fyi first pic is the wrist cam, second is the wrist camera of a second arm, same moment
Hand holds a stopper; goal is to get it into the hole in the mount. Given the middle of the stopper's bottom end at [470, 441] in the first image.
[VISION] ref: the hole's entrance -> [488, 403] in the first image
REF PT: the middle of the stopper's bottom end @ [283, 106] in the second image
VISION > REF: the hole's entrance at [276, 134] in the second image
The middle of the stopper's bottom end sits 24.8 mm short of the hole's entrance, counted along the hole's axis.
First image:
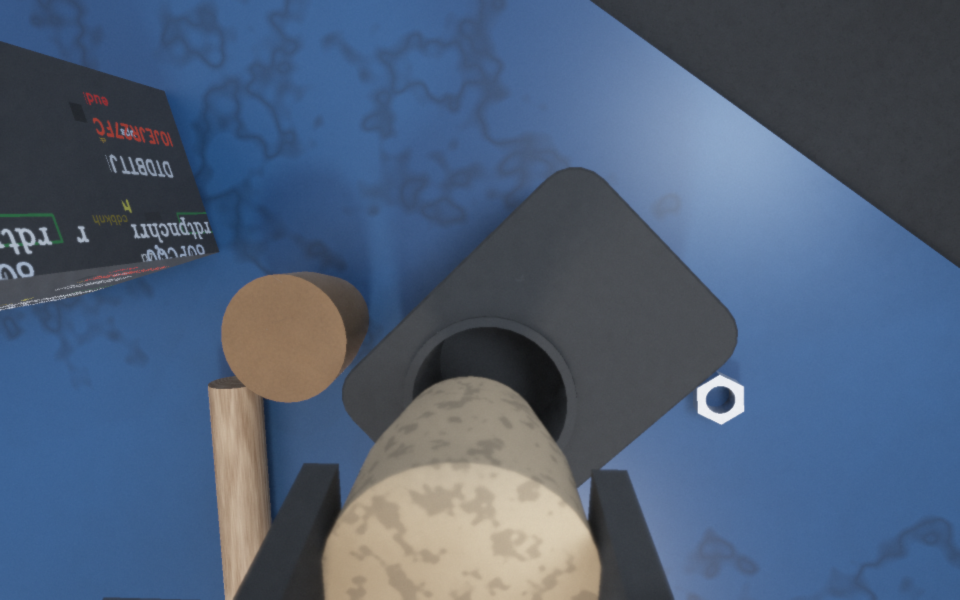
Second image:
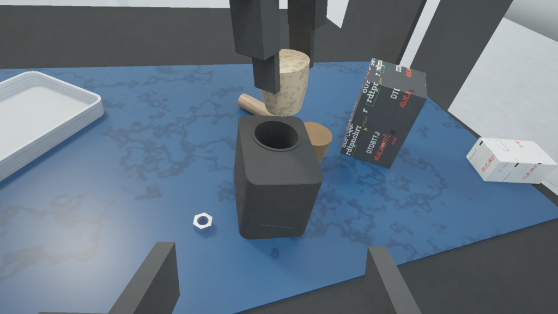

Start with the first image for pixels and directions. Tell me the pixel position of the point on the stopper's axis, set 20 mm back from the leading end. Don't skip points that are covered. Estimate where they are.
[465, 514]
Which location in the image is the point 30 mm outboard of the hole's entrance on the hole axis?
[470, 459]
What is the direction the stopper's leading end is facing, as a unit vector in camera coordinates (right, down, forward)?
[0.02, -0.30, 0.95]
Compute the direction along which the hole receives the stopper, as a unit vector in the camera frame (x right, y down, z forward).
[0.12, -0.14, 0.98]
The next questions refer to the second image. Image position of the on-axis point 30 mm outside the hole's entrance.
[283, 99]
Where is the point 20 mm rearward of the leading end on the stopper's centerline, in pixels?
[283, 80]
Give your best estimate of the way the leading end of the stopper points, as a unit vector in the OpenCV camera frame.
[0.03, 0.75, 0.66]
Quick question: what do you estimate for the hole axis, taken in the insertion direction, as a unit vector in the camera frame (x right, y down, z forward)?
[-0.15, 0.74, 0.66]
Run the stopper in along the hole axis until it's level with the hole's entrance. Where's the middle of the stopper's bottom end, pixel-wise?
[278, 134]
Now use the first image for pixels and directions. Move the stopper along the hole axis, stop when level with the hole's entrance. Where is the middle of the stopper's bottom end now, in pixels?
[485, 398]
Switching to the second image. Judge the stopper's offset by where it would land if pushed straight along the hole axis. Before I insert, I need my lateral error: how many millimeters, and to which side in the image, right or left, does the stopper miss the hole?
1.2 mm, right
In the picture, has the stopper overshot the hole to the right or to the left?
It has overshot to the right.
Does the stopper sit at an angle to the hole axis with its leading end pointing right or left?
right
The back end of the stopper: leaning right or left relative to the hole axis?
left
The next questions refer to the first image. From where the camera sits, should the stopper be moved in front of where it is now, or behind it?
behind
